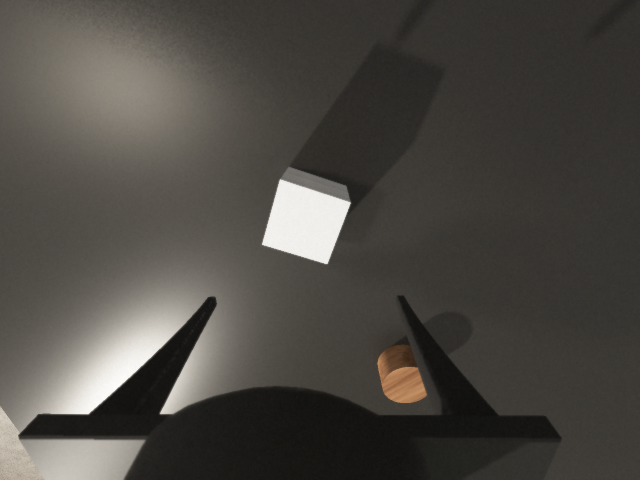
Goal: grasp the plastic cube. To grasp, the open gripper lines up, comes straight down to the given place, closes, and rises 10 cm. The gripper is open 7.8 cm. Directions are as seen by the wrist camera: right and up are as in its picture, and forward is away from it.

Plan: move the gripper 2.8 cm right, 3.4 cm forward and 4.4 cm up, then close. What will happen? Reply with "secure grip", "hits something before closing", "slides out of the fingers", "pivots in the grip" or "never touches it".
hits something before closing

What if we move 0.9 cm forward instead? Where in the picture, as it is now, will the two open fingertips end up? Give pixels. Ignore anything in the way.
(223, 296) and (391, 295)

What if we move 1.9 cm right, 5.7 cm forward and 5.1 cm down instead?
(277, 363) and (403, 363)

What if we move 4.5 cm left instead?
(114, 300) and (292, 299)

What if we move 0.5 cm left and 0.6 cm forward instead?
(210, 297) and (382, 296)

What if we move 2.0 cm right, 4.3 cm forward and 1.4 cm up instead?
(275, 262) and (411, 260)

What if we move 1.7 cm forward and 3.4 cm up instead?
(228, 224) and (387, 222)

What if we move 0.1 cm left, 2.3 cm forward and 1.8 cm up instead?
(230, 255) and (382, 254)

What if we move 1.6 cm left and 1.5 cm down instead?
(180, 335) and (359, 335)
